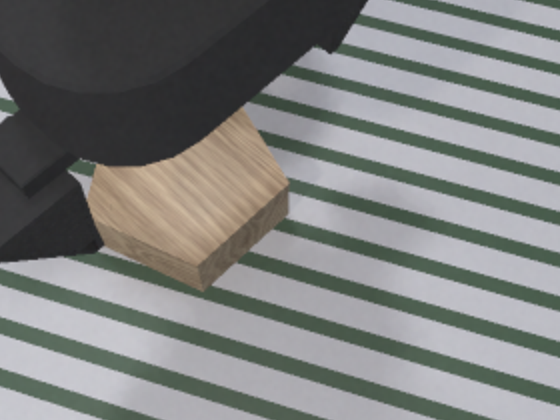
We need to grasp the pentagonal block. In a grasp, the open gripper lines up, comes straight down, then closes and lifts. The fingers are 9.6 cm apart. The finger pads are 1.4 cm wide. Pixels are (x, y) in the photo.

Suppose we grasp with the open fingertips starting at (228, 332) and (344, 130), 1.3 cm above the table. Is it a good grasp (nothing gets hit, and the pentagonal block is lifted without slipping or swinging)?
No
